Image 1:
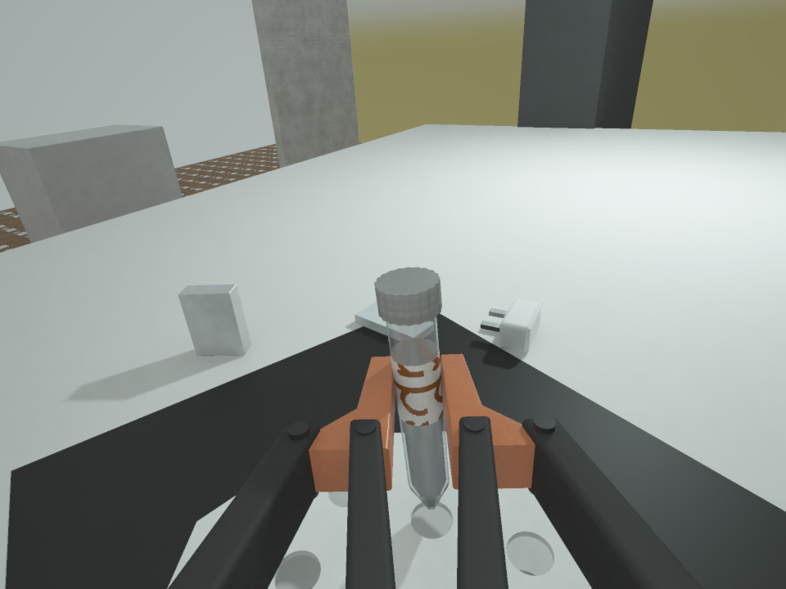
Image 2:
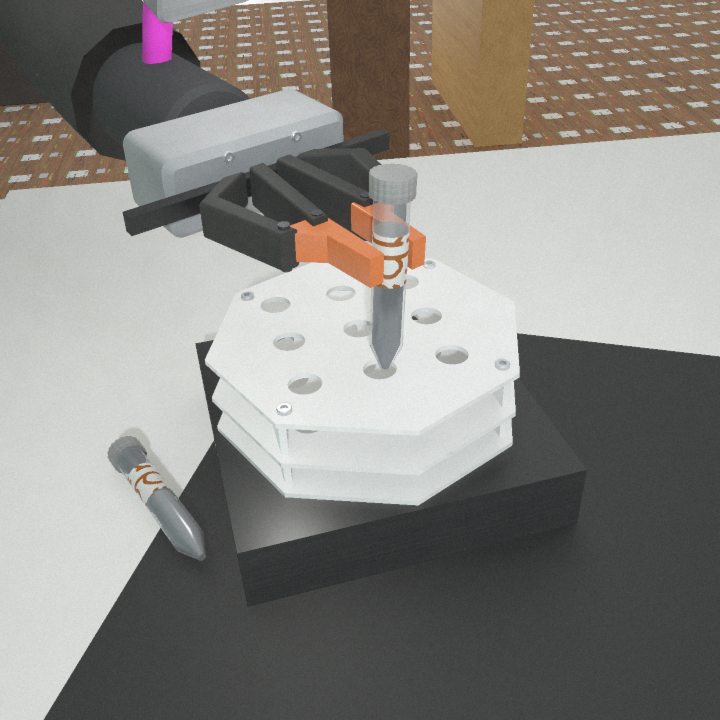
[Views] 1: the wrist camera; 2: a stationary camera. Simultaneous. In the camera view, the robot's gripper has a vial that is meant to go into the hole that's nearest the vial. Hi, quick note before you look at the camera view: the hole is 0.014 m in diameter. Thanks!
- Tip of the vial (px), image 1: (431, 505)
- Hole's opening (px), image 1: (431, 518)
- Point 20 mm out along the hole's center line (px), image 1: (430, 476)
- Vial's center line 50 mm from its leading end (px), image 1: (418, 386)
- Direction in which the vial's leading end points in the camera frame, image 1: [0.11, 0.89, 0.45]
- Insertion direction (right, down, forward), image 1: [0.06, 0.88, 0.46]
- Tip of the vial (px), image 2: (385, 368)
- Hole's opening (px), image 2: (379, 368)
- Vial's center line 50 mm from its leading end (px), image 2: (389, 259)
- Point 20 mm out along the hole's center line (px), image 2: (378, 328)
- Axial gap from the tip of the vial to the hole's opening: 2.0 mm
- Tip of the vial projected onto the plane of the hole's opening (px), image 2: (385, 372)
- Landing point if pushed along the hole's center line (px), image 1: (431, 509)
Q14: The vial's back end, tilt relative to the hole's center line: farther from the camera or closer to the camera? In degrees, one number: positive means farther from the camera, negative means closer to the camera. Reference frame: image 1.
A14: 0.8
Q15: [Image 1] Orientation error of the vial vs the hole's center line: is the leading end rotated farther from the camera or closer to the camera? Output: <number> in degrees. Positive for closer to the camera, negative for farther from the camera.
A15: 0.8
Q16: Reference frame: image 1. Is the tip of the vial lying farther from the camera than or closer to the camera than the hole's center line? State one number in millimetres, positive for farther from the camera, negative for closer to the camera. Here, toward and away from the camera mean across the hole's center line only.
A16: 3.5
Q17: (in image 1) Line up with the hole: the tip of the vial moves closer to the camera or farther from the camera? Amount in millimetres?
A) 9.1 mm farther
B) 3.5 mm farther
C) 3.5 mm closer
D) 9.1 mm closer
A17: C
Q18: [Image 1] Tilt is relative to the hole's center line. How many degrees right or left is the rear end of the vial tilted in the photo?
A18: 3.2° left.
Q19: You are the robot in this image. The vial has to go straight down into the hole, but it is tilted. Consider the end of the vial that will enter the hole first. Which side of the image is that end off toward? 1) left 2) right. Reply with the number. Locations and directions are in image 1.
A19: 2
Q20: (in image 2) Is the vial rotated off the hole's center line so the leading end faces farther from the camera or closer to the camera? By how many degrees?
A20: Closer, 1.3°
